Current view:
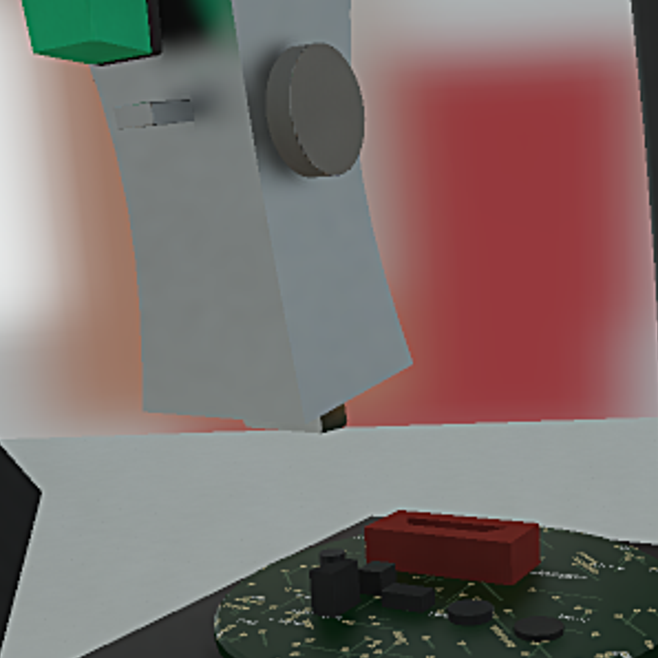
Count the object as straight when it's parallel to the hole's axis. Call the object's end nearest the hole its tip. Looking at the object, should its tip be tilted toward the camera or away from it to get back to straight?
toward

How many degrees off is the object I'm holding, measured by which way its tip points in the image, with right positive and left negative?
4°

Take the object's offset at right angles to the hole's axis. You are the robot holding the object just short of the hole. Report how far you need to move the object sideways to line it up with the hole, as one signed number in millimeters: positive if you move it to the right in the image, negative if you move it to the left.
+26.0 mm

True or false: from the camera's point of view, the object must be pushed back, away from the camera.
True

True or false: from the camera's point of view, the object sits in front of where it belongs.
True
